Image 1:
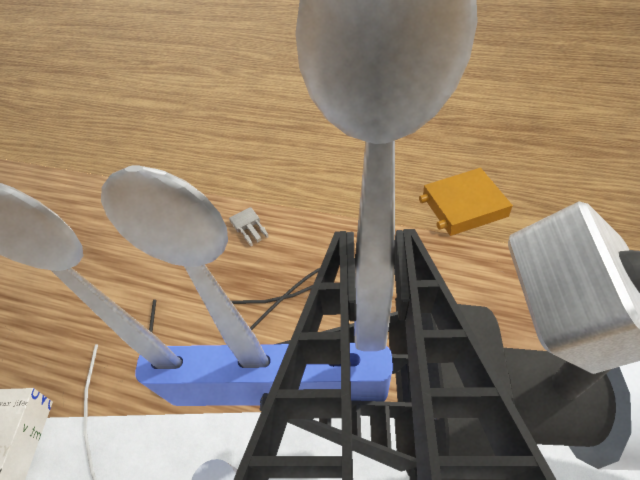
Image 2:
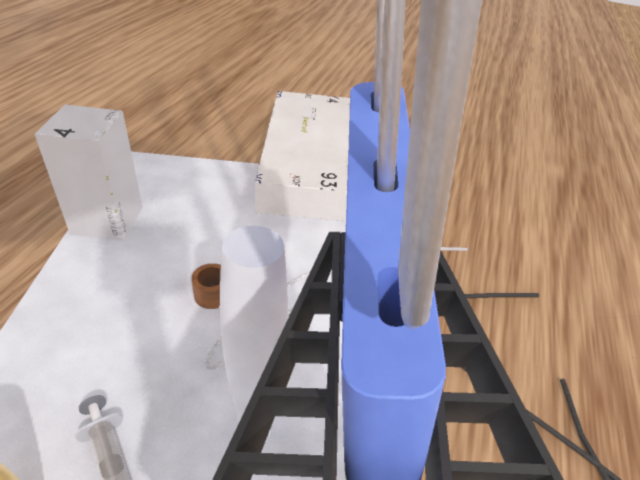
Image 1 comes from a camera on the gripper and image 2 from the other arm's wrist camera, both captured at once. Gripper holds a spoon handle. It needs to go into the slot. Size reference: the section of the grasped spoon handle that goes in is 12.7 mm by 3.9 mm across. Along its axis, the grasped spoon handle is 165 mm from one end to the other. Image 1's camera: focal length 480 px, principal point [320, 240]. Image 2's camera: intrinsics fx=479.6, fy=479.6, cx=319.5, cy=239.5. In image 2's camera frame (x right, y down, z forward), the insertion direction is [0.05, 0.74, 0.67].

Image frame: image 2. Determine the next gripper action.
Move the spoon handle 3 mm left and 11 mm away from the camera. Then guide it straight in.
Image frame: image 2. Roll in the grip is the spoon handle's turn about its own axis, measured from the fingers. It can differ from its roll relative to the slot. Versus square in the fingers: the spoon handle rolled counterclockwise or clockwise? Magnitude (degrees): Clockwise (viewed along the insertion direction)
0 degrees
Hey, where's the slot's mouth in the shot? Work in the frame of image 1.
[343, 359]
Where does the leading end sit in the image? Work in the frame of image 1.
[370, 348]
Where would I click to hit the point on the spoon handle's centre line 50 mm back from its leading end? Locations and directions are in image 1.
[372, 298]
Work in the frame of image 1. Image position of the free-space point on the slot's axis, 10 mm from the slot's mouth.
[342, 352]
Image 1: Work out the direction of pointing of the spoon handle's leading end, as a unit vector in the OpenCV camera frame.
[0.07, 0.52, 0.85]
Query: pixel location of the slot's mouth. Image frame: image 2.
[393, 295]
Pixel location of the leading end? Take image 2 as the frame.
[410, 309]
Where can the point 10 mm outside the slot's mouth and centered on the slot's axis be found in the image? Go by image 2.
[397, 256]
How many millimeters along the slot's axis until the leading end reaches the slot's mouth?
10 mm
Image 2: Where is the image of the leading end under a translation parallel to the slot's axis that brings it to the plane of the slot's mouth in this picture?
[405, 347]
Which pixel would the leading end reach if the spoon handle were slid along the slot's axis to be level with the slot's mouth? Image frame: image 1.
[370, 356]
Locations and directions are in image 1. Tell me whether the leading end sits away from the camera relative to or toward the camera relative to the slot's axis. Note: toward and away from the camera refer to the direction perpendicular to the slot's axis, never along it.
Away
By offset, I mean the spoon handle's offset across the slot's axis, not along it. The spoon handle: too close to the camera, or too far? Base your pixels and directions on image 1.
Too far
